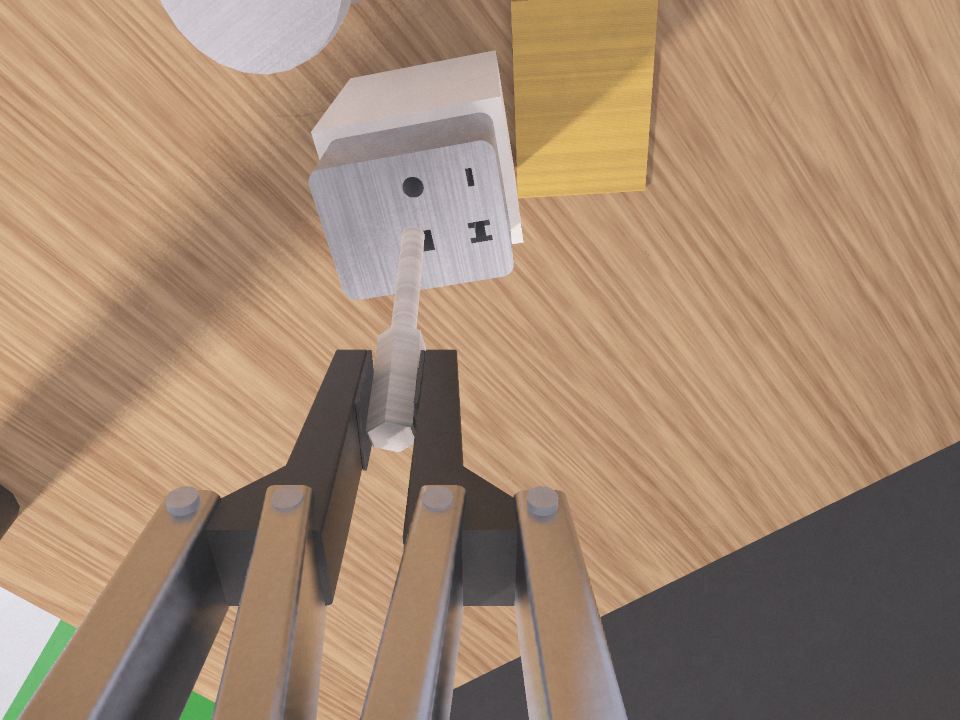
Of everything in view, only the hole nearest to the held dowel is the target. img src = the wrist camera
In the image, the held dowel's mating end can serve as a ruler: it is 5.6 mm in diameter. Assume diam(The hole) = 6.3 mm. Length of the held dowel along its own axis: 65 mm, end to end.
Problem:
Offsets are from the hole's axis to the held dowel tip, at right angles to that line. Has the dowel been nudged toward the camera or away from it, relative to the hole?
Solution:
Away from it
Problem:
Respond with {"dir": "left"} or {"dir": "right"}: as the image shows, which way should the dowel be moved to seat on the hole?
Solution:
{"dir": "left"}
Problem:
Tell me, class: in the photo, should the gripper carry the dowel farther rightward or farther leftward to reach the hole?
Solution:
It should carry it farther leftward.
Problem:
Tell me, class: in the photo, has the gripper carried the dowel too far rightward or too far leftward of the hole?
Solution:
It has carried it too far rightward.
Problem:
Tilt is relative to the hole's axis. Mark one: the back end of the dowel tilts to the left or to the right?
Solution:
right
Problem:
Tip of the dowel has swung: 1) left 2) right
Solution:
1
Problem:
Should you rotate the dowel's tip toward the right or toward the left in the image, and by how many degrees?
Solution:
Toward the right, 3°
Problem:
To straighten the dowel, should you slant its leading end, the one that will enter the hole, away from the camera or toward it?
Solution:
away
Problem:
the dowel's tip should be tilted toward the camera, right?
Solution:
no
